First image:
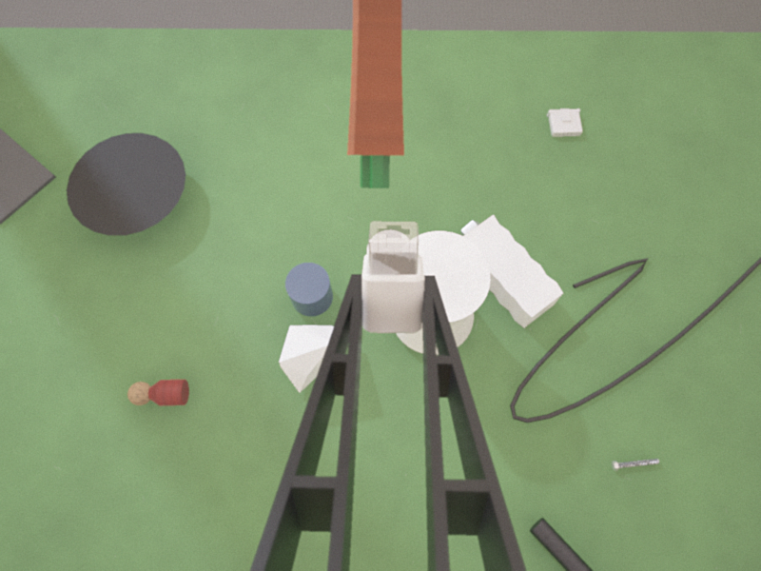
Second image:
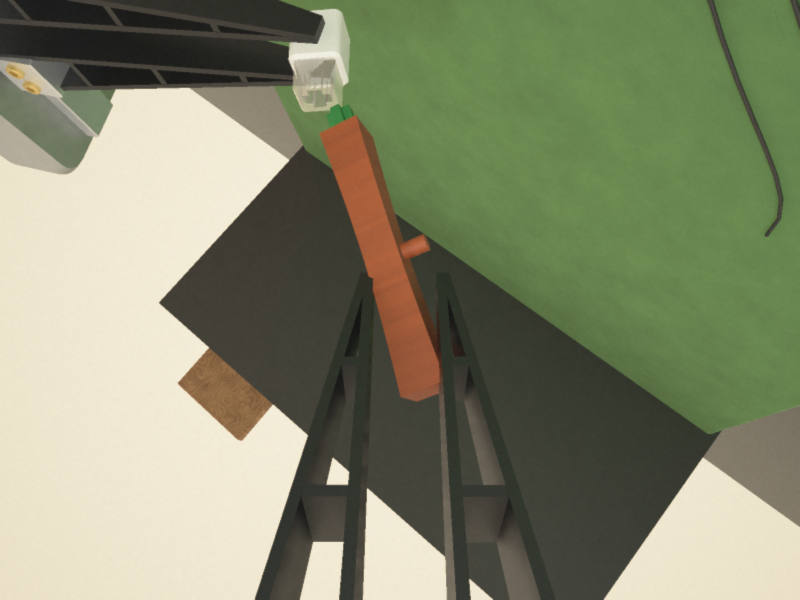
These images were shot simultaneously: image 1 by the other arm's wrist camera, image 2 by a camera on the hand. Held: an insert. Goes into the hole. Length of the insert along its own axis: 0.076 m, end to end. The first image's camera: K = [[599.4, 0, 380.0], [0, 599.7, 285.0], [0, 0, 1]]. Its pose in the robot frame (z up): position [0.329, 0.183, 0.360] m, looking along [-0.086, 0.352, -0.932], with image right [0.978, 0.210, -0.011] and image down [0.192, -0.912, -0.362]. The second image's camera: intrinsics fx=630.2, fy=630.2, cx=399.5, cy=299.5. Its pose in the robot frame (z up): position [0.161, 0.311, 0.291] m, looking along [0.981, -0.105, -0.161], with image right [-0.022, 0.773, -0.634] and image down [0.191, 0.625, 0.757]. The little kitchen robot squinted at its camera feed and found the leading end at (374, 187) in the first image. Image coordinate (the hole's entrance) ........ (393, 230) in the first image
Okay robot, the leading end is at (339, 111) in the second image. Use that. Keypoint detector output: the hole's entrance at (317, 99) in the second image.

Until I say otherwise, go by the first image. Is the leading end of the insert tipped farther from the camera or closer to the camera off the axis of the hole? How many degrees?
Closer, 17 deg
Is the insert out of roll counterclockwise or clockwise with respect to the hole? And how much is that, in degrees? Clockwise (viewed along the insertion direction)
Counterclockwise, 12 deg
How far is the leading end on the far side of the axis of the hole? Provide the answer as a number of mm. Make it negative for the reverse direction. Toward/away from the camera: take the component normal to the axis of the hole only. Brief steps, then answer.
The first image: leading end at (374, 187), hole at (393, 230)
The second image: leading end at (339, 111), hole at (317, 99)
Let g be the gap along the axis, d the offset away from the first image's camera, and s the offset to the right in the first image
s ≈ -4.5 mm
In the first image it looks 9.9 mm out along the axis: 0.91 g + 0.41 d + 0.01 s = 9.9
In the second image it looks 5.6 mm across the axis (right is positive): 0.96 d + 0.29 s = 5.6
Solving: g = 7.7 mm, d = 7.2 mm
Answer: 7.2
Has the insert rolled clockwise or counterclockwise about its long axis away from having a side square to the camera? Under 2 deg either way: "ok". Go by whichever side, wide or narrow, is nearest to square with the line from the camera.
Counterclockwise
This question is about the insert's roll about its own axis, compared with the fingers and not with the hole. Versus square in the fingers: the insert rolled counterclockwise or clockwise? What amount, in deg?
Counterclockwise, 19 deg
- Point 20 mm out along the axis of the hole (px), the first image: (395, 144)
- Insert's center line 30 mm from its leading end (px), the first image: (376, 51)
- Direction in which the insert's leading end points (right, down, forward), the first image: [-0.01, 0.98, 0.21]
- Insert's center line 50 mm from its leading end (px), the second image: (395, 285)
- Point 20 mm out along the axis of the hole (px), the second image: (314, 165)
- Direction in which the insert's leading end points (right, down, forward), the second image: [-0.29, -0.90, 0.33]
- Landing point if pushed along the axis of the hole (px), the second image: (340, 86)
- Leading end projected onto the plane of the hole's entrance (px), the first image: (374, 218)
